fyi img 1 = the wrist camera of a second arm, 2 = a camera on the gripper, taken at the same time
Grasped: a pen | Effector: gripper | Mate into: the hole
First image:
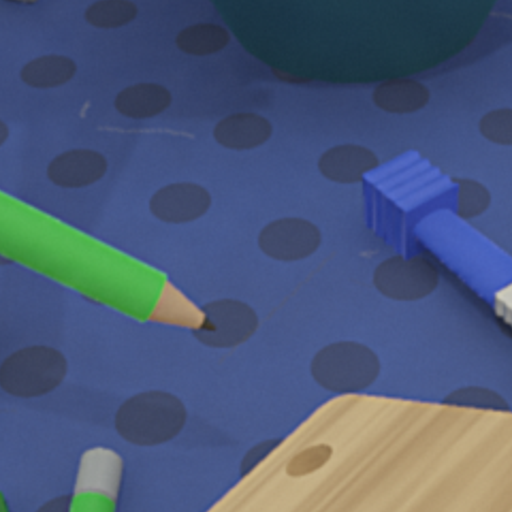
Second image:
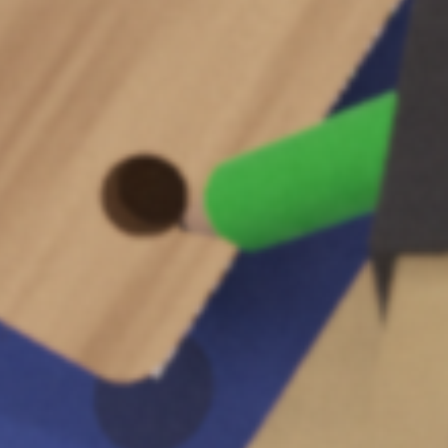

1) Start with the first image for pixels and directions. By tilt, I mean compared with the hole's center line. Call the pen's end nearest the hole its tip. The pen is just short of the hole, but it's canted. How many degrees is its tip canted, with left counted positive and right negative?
-33.8°
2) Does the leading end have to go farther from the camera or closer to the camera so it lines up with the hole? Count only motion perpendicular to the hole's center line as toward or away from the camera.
Closer
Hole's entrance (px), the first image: [308, 460]
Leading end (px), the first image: [215, 328]
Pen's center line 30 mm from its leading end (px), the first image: [27, 236]
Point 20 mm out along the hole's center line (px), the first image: [251, 357]
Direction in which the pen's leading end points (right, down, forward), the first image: [0.84, 0.38, 0.39]
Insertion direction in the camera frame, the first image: [0.41, 0.76, 0.50]
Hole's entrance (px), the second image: [145, 196]
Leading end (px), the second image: [182, 226]
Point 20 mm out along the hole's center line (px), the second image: [135, 203]
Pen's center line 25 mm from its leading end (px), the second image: [348, 165]
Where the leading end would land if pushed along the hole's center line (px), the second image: [189, 214]
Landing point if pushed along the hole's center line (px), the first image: [289, 459]
